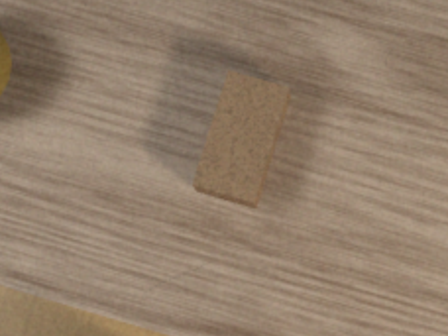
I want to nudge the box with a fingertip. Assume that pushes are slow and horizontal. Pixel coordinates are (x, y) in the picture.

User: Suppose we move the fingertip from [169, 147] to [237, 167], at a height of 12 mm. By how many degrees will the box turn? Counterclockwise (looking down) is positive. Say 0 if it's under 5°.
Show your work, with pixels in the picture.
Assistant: In the picture, it goes mostly right.
The center of mass is at [242, 140].
The push's line passes below the center of mass.
Pushing right, below the center of mass, turns it counterclockwise.
Answer: 34
